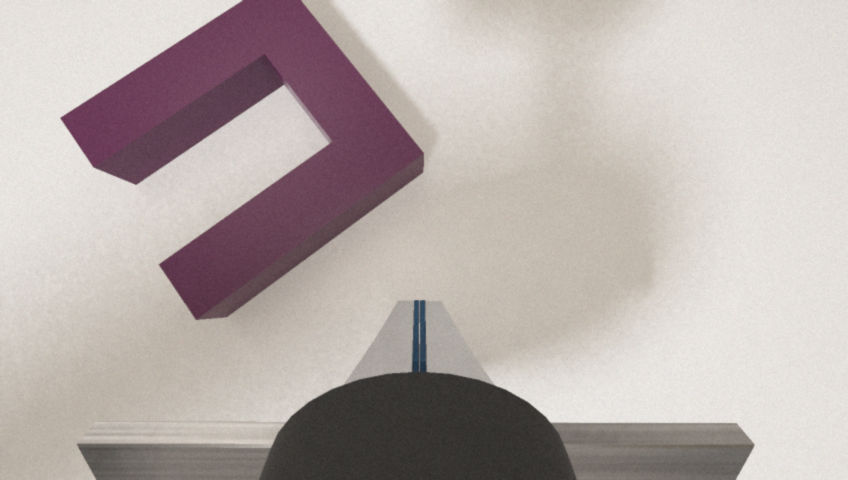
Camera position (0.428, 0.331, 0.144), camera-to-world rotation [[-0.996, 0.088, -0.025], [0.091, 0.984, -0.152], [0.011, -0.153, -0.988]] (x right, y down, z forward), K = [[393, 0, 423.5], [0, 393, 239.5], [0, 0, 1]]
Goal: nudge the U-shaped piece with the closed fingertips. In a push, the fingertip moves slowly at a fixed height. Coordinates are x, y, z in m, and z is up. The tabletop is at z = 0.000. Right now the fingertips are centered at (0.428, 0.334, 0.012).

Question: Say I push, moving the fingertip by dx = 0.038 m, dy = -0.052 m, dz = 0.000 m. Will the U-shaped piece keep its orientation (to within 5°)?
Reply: Yes.
